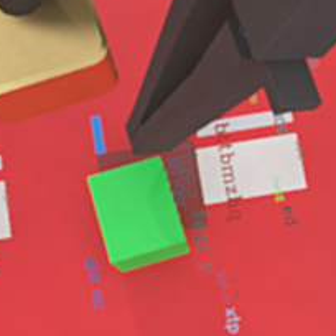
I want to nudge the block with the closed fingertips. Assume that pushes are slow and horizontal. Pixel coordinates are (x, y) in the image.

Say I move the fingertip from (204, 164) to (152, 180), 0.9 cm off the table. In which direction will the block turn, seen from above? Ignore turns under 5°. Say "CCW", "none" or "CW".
CCW
